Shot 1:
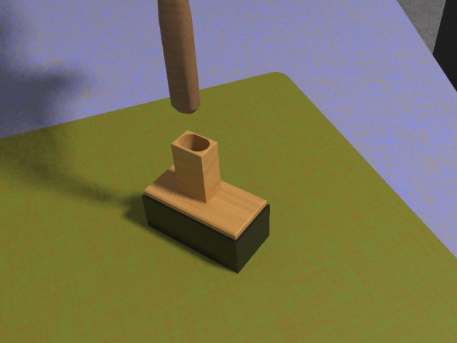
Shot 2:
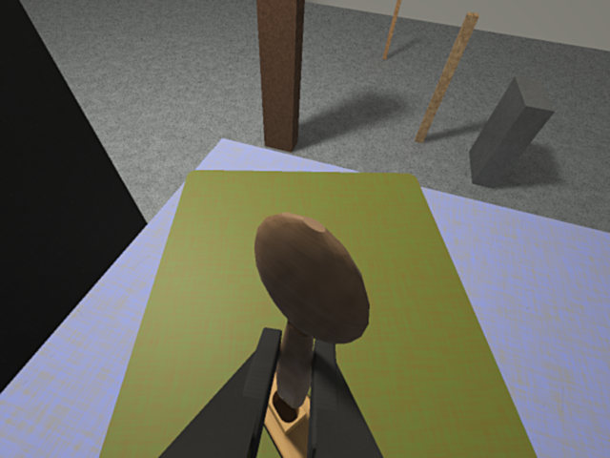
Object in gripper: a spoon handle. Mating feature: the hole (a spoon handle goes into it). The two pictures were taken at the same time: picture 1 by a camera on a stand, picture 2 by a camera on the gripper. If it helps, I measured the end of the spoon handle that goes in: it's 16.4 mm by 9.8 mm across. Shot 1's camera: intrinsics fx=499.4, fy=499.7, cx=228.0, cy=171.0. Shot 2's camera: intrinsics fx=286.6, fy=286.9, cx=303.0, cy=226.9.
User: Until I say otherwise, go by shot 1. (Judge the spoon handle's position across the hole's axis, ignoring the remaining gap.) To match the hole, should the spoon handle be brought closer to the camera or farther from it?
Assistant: Farther

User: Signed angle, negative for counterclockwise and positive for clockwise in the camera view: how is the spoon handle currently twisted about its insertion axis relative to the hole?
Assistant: -16°

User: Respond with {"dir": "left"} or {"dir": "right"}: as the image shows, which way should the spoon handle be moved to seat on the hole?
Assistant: {"dir": "right"}

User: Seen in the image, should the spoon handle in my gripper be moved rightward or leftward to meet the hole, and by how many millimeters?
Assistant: Rightward, 2.0 mm

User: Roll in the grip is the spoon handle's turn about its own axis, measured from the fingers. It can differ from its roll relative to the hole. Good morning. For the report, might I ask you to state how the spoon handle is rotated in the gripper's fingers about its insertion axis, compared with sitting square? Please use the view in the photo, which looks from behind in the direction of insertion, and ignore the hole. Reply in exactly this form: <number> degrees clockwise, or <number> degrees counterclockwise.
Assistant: 30 degrees clockwise

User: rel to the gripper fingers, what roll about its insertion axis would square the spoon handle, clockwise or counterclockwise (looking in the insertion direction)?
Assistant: counterclockwise

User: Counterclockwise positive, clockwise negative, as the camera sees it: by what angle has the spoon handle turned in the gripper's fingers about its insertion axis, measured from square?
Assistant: -30°
